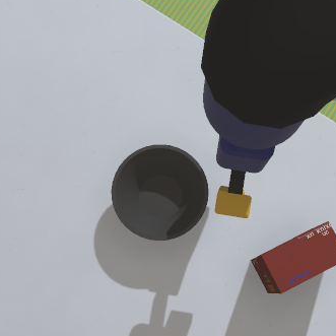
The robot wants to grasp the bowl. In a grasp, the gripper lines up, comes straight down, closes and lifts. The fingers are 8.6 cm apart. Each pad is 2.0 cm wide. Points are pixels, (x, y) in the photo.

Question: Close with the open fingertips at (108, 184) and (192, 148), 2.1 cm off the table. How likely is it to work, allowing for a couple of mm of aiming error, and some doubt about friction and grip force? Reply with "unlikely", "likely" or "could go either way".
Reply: could go either way
